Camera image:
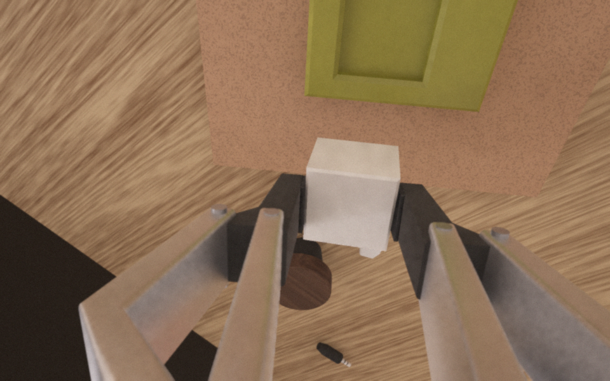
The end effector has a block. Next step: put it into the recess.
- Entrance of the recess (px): (387, 35)
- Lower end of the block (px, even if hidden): (353, 175)
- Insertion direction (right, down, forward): [0.09, -0.58, 0.81]
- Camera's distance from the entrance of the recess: 16.7 cm
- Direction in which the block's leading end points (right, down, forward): [0.17, -0.51, 0.84]
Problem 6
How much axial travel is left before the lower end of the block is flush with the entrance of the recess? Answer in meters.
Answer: Can't tell exactly when looking along the axis: about 0.0200 to 0.0380 m. A look from the side would help.
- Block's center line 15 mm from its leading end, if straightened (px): (353, 195)
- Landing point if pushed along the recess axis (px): (353, 149)
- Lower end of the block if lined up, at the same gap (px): (392, 51)
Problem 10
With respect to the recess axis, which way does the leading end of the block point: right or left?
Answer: Right
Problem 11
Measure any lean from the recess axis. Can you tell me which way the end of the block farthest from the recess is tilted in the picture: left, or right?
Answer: Left
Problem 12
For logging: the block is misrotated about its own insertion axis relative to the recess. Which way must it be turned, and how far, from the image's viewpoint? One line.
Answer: clockwise 2 degrees
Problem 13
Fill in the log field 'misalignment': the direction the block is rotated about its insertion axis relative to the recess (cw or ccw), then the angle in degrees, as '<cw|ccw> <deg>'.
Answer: ccw 2
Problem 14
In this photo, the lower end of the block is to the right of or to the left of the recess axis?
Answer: Left
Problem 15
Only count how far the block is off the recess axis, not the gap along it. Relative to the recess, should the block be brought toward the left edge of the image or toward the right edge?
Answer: It should be brought toward the right edge.
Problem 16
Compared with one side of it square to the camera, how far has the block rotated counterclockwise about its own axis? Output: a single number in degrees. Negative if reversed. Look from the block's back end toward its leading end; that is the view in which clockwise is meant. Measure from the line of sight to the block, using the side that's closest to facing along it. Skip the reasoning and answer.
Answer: 1
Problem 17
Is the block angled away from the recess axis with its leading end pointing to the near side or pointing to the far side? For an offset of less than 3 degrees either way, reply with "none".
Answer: Far side
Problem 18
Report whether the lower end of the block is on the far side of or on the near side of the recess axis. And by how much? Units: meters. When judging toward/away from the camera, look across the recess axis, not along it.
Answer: 0.0512 m to the far side
